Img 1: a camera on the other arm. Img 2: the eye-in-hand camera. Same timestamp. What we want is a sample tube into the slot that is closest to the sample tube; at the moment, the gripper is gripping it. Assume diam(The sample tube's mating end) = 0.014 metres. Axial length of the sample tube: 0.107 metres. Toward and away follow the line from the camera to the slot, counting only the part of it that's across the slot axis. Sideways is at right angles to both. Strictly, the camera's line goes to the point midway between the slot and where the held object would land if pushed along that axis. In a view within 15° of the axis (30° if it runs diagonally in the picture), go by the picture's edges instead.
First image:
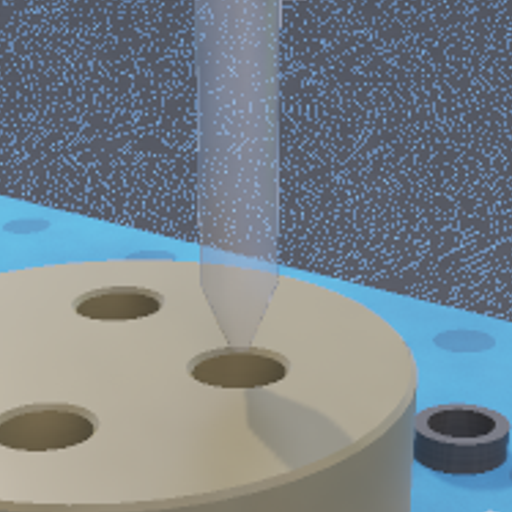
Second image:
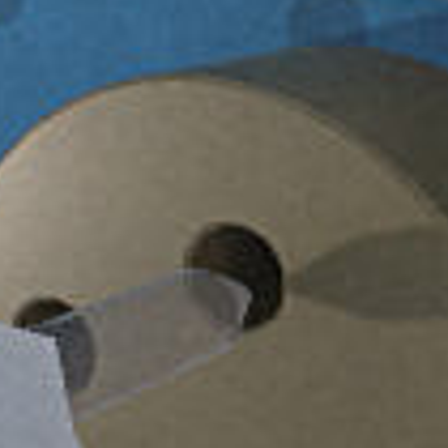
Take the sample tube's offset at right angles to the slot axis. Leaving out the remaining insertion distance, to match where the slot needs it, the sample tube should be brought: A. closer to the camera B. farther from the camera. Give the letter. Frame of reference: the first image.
B
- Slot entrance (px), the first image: [239, 366]
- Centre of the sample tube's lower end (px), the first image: [239, 348]
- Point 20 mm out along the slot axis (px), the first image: [238, 265]
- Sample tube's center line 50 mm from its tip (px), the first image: [237, 72]
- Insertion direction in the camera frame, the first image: [0.06, 0.88, 0.47]
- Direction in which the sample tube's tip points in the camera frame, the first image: [0.06, 0.88, 0.47]
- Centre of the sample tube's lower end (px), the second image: [241, 295]
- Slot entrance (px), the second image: [233, 279]
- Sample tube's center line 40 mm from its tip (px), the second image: [99, 354]
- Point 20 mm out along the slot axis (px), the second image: [169, 305]
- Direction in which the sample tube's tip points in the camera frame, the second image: [0.66, -0.09, 0.75]
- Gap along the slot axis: 5.7 mm
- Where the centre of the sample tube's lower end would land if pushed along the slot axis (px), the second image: [258, 287]
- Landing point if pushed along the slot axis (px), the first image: [239, 377]
